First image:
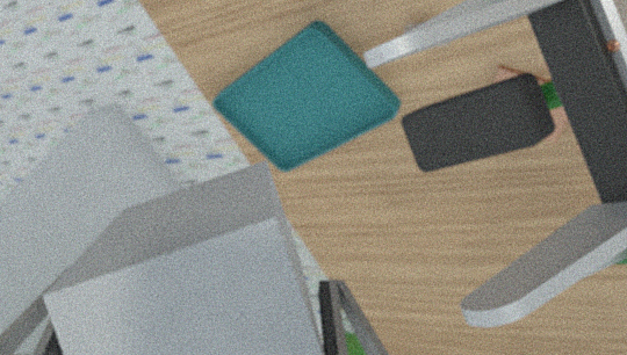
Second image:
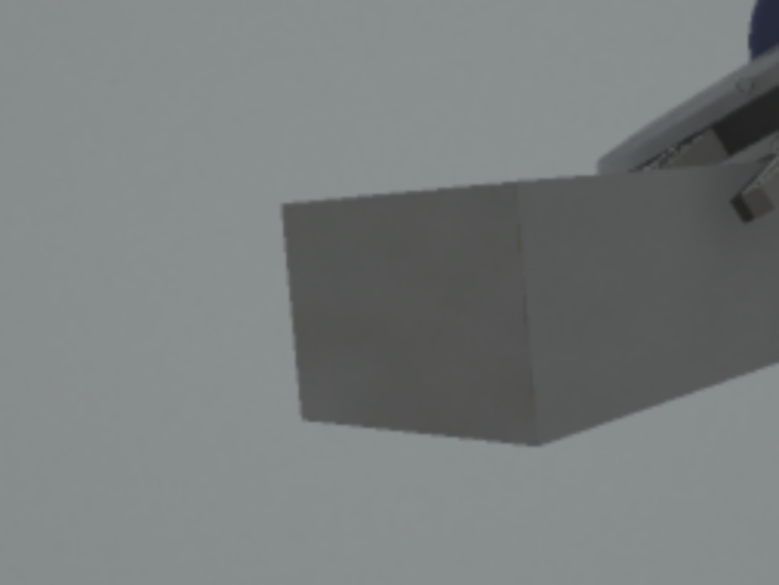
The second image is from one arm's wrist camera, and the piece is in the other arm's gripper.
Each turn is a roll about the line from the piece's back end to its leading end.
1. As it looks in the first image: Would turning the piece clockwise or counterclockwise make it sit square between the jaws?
Clockwise
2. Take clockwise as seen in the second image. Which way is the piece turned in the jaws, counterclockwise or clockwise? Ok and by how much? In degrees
22° clockwise
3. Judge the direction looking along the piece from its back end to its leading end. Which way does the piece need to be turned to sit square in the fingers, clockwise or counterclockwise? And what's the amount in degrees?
22° clockwise
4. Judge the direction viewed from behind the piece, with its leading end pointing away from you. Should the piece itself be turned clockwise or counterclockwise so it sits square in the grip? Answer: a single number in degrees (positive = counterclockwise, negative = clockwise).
-22
